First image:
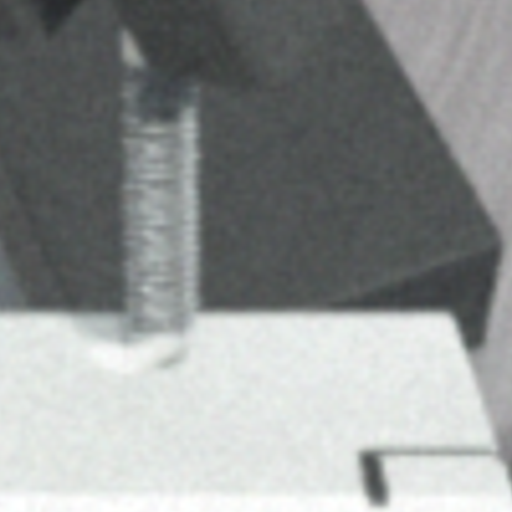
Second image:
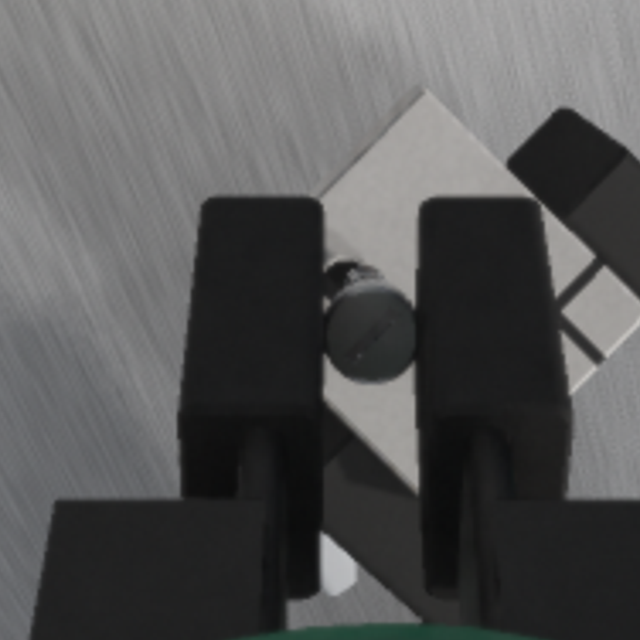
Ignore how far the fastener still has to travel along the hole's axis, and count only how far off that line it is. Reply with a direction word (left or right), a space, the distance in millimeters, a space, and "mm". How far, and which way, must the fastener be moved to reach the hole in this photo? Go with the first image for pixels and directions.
left 1.4 mm

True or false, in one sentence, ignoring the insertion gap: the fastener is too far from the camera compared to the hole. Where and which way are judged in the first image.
False, it is not too far from the camera.
